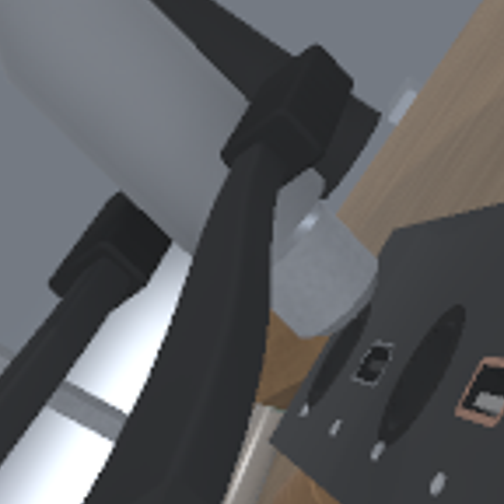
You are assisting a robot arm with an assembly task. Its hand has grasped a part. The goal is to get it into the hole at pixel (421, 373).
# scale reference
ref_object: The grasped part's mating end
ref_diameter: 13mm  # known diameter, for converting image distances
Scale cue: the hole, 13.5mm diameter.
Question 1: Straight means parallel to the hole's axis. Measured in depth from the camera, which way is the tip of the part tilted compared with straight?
Away from the camera

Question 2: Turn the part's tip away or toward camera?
toward

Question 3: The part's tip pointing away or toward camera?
away

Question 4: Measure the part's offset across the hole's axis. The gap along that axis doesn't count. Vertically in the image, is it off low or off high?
High

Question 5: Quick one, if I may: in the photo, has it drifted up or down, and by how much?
Up, 2.3 mm

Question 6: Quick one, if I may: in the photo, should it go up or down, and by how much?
Down, 2.3 mm

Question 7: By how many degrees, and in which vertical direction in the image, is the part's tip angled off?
13° down

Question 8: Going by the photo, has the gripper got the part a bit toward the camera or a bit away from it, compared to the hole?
A bit away from the camera, 10.9 mm.

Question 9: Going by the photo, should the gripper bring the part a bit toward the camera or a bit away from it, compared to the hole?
A bit toward the camera, 10.9 mm.

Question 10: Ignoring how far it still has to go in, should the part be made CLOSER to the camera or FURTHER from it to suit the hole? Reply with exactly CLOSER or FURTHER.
CLOSER
